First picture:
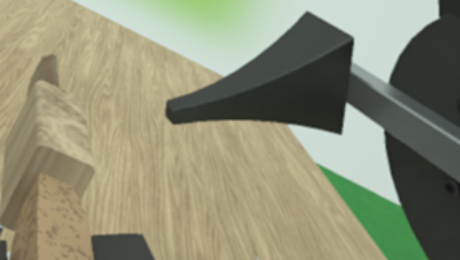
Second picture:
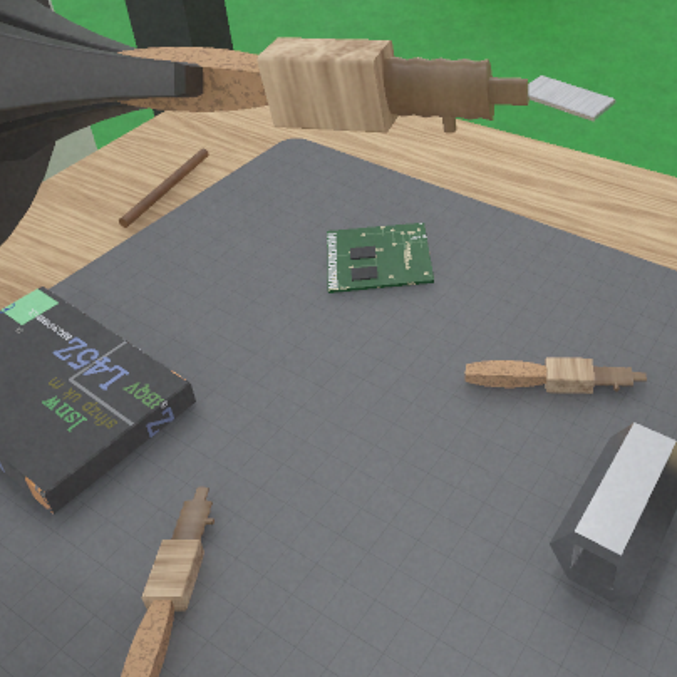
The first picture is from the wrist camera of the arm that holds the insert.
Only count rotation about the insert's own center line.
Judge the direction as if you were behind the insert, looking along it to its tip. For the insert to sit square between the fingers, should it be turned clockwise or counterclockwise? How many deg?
Counterclockwise, 27.8°

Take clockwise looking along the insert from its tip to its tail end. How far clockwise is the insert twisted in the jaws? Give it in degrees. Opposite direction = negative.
-27.8

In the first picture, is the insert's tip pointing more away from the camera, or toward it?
Away

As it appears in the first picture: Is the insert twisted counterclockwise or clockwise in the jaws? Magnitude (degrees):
Clockwise, 27.8°
